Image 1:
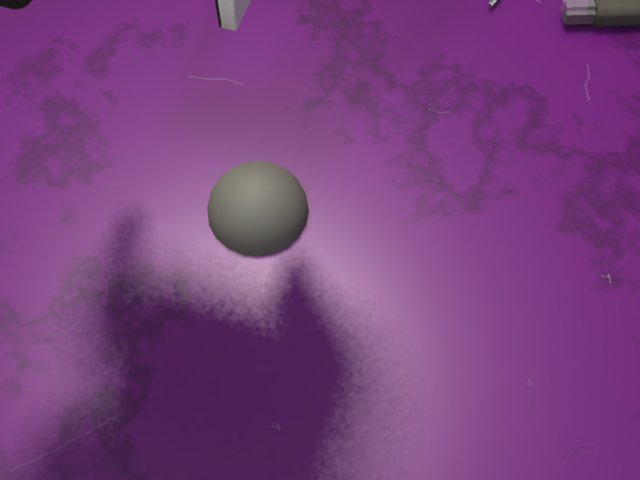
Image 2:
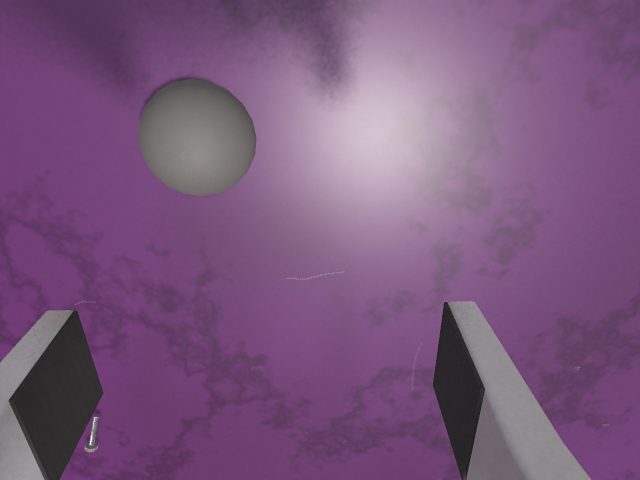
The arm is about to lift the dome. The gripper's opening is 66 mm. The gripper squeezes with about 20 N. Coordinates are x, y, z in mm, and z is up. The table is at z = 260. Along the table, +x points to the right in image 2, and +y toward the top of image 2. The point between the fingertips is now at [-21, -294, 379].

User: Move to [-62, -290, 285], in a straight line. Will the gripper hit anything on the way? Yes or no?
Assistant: No
